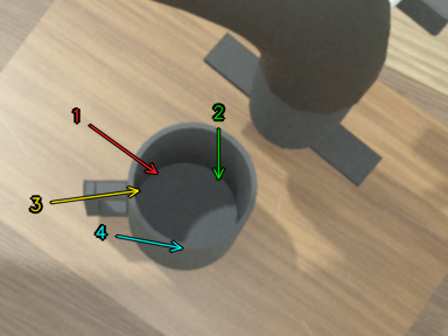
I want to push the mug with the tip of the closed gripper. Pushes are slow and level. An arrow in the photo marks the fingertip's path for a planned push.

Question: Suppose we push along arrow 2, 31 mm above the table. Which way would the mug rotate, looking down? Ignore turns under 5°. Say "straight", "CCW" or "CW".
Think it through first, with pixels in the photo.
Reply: The push goes from (218, 129) to (218, 178).
In the photo, it goes mostly down.
The center of mass is at (178, 203).
The push's line passes right of the center of mass.
Pushing down, right of the center of mass, turns it clockwise.
Answer: CW
